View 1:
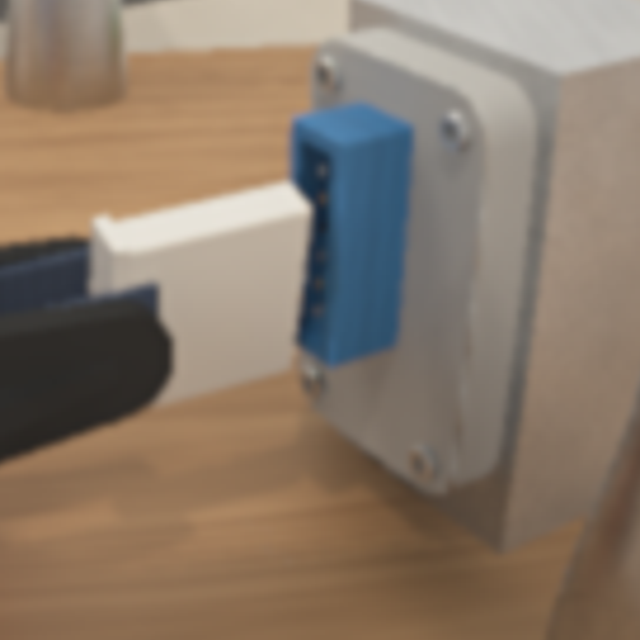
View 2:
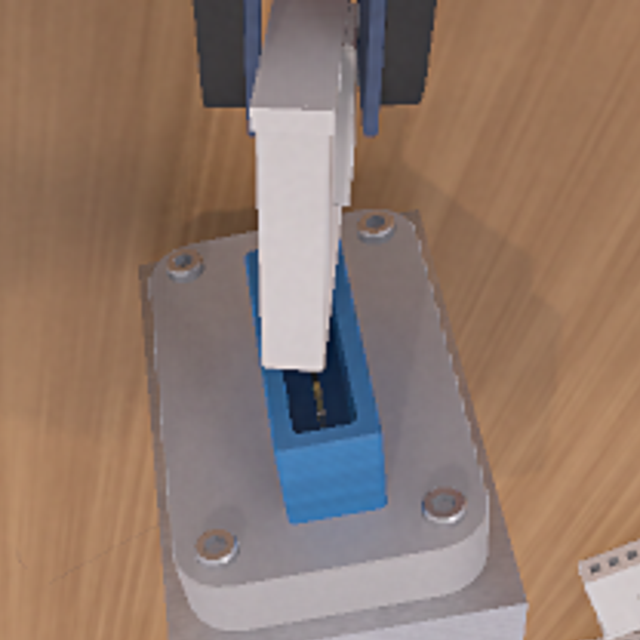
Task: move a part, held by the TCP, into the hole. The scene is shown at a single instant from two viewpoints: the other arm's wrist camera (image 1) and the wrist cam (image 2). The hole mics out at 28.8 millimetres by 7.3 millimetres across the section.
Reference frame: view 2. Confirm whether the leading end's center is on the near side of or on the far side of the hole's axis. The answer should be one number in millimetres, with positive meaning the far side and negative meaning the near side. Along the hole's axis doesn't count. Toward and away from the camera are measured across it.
4
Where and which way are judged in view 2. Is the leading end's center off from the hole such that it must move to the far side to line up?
no
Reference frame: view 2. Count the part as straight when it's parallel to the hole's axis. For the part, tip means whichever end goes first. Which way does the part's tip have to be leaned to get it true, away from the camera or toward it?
Away
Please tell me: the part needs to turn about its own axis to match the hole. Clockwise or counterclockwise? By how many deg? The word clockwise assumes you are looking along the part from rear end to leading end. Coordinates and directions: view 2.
counterclockwise, 12°
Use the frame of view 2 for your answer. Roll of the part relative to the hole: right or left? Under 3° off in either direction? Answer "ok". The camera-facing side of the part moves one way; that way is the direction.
left
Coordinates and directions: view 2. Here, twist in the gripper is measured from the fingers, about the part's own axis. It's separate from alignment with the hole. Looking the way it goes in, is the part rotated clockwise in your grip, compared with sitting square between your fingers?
Yes
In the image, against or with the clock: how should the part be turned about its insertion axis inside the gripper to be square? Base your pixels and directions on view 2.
against the clock
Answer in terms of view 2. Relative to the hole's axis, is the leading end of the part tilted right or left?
left
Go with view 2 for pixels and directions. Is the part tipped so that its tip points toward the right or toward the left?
Its tip points toward the left.
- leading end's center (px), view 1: [290, 278]
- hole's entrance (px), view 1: [310, 245]
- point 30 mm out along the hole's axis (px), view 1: [120, 297]
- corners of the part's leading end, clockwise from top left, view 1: [288, 180], [312, 208], [291, 371], [270, 341]
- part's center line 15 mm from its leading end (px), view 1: [191, 304]
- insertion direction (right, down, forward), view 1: [0.90, -0.19, 0.39]
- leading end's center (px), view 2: [304, 288]
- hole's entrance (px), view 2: [308, 336]
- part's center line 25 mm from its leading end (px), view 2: [306, 55]
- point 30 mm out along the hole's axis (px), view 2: [270, 74]
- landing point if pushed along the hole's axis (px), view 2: [306, 308]
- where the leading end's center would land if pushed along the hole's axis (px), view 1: [307, 273]
